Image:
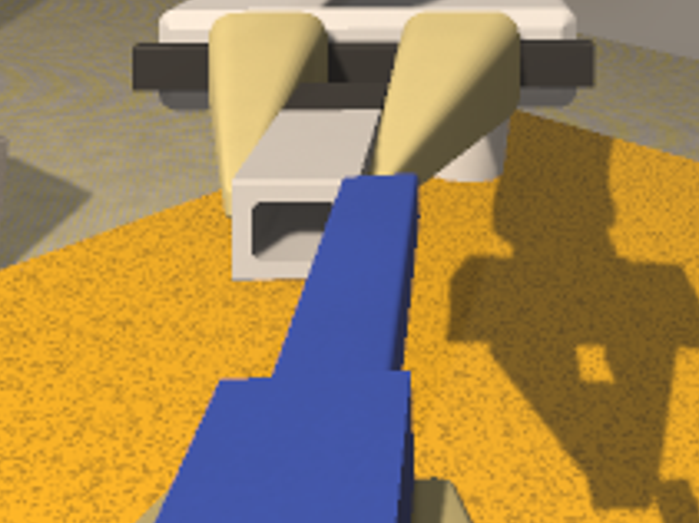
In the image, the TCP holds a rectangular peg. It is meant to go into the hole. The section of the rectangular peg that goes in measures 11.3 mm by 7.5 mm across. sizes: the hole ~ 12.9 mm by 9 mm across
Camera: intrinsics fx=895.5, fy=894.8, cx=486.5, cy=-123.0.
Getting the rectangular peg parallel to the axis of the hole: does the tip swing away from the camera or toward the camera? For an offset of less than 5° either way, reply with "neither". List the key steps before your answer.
Tip at (381, 199)
50 mm back along its center line: (332, 409)
If it were straight, that would be at (333, 407)
The difference has a component of 1.8 px away from the camera
At about 10.77 px/mm, that's 1.8 / 10.77 = 0.2 mm
Its back end leans asin(0.2 / 50) = 0° that way
So: neither

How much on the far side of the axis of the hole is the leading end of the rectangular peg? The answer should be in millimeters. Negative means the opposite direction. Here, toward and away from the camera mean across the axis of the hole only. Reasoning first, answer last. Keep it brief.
Tip at (381, 199), hole at (294, 231)
Gap along the axis ≈ 2.7 mm
Pushed straight in, it lands at (382, 192)
Its miss has a component of 64.3 px toward the camera
Scale that way ≈ 6.59 px/mm
Offset = 64.3 / 6.59 = 9.8 mm
So: -9.8

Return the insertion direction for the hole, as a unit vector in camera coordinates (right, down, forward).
[-0.03, -0.02, 1.00]

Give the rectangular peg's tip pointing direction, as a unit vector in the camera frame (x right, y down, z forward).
[-0.03, -0.03, 1.00]
